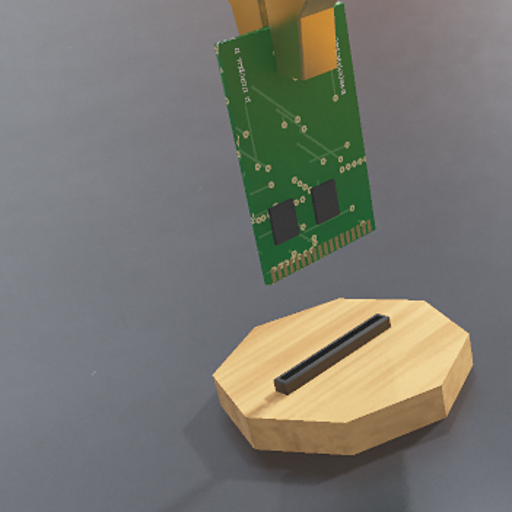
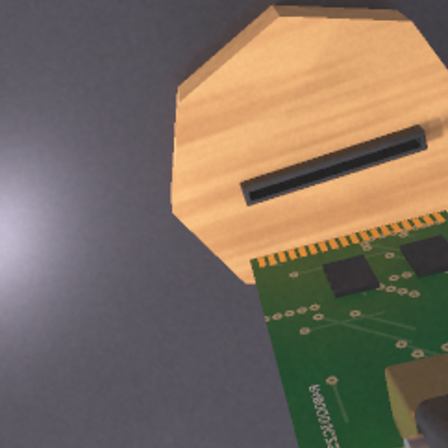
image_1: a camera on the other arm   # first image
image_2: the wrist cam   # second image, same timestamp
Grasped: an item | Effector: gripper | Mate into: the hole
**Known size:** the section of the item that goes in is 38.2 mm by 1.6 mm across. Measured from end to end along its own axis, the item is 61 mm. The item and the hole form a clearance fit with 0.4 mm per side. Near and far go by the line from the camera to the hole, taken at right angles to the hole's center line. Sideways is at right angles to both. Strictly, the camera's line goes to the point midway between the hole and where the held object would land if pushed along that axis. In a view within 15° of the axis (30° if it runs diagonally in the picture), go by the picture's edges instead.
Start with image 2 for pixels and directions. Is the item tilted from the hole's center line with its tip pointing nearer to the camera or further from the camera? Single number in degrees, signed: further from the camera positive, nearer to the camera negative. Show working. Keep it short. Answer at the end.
If it were straight, the item would be seen about 35° from end-on
It's seen about 31° from end-on
Its tail end leans 35 - 31 = 4° nearer to the camera, so its tip points further from the camera
Answer: 4

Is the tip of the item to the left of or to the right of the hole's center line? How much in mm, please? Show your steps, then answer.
Tip at (346, 238), hole at (333, 170)
Gap along the axis ≈ 25.2 mm
Pushed straight in, it lands at (318, 180)
Its miss has a component of 18.1 px to the left
Scale that way ≈ 4.59 px/mm
Offset = 18.1 / 4.59 = 3.9 mm
Answer: left, 3.9 mm

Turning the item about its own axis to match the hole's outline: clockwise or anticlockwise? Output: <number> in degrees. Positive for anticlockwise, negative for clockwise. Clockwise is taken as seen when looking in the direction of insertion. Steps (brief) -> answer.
Across its tip, its midline runs from (250, 262) to (445, 213)
Matched to the hole, that would run from (252, 267) to (444, 207)
So it's rolled about 4° clockwise
Answer: 4
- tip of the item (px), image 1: (322, 256)
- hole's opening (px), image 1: (333, 346)
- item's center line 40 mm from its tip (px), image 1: (297, 109)
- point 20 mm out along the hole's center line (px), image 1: (319, 280)
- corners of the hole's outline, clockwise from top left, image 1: (279, 378), (377, 315), (383, 316), (285, 380)
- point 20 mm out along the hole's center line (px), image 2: (357, 213)
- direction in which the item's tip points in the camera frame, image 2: [0.00, -0.43, 0.90]
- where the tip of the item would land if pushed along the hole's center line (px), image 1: (339, 339)
